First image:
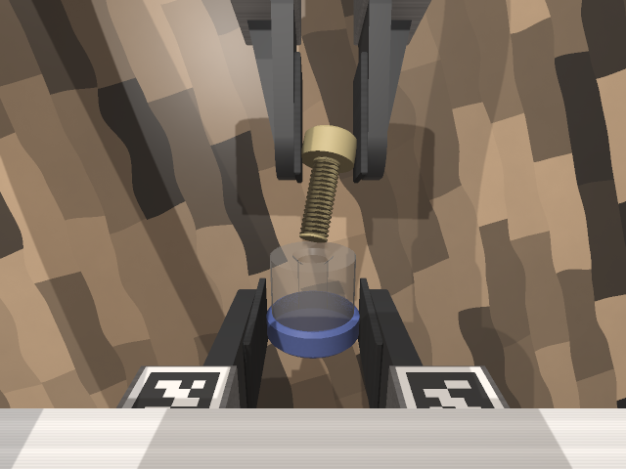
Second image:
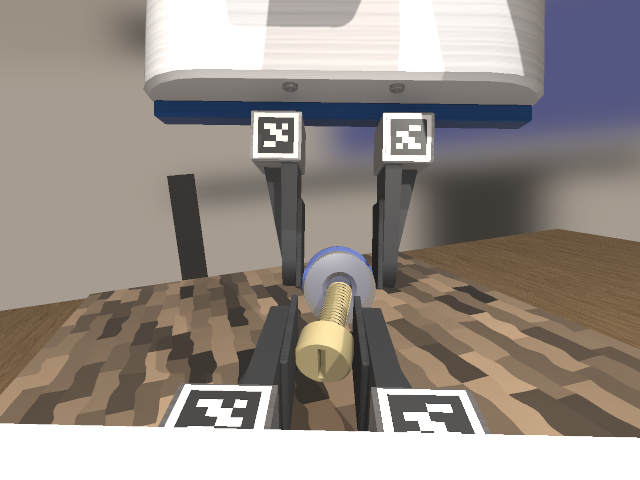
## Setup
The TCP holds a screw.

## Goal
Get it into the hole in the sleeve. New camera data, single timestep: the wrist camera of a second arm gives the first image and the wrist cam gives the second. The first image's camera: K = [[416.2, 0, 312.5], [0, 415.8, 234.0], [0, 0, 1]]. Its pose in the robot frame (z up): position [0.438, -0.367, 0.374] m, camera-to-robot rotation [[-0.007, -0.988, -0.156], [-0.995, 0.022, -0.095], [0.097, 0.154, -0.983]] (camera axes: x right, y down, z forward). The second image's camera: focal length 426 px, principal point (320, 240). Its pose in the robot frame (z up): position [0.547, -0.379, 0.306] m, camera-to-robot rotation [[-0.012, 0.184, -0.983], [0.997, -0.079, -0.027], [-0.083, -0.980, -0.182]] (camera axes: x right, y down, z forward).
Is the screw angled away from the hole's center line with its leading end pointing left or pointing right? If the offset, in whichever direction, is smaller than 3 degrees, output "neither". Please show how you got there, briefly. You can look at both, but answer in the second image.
Leading end at (340, 291)
30 mm back along its center line: (321, 363)
If it were straight, that would be at (343, 308)
The difference has a component of 21.9 px left
At about 4.02 px/mm, that's 21.9 / 4.02 = 5.4 mm
Its rear end leans asin(5.4 / 30) = 10° that way, so its leading end points right
Answer: Right
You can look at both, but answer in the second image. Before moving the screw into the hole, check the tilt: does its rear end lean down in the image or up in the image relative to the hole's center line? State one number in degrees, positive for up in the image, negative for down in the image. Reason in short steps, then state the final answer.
Leading end at (340, 291)
30 mm back along its center line: (321, 363)
If it were straight, that would be at (343, 308)
The difference has a component of 60.0 px down in the image
At about 4.0 px/mm, that's 60.0 / 4.0 = 15.0 mm
Its rear end leans asin(15.0 / 30) = 30° that way, so its leading end points up in the image
Answer: -30
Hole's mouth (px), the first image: (312, 255)
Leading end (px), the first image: (313, 239)
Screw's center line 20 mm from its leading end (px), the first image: (325, 170)
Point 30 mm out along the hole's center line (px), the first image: (312, 142)
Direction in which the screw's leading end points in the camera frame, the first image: [-0.17, 0.96, -0.21]
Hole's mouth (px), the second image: (339, 289)
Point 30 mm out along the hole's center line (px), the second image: (343, 305)
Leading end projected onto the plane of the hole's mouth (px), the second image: (339, 289)
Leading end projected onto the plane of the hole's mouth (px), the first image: (313, 255)
